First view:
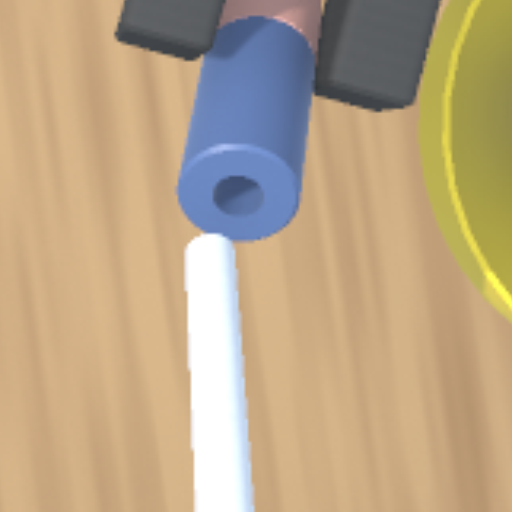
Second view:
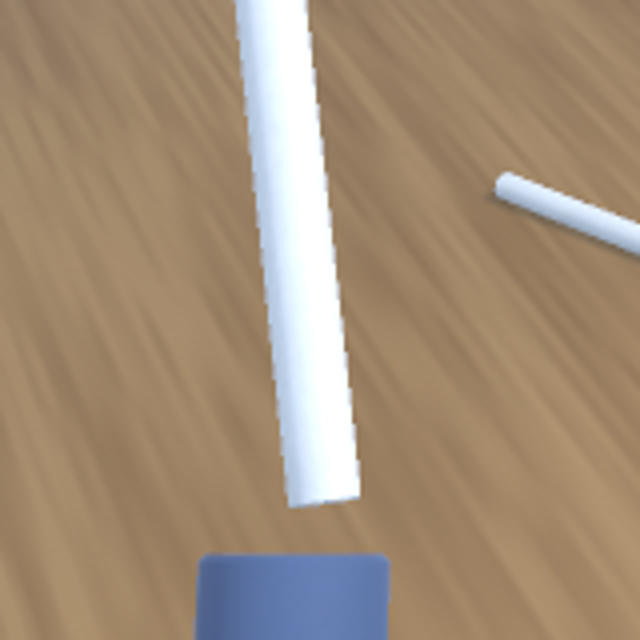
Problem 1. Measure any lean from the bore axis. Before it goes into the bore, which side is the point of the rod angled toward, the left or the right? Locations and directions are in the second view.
It's angled toward the right.

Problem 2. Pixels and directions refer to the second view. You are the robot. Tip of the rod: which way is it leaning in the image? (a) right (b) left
a

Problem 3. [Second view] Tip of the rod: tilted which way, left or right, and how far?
8° to the right

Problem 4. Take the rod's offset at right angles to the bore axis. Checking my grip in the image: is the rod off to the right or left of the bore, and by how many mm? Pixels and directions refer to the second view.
Right, 1.7 mm

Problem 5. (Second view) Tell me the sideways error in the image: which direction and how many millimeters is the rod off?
Right, 1.7 mm

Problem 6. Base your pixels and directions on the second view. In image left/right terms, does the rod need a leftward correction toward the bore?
Yes

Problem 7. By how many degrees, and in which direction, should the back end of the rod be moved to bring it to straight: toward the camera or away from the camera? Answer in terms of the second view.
2°, away from the camera

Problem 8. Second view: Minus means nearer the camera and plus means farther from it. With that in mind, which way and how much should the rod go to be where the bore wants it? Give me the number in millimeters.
-4.3 mm

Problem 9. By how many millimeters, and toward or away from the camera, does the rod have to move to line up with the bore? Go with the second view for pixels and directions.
4.3 mm toward the camera.
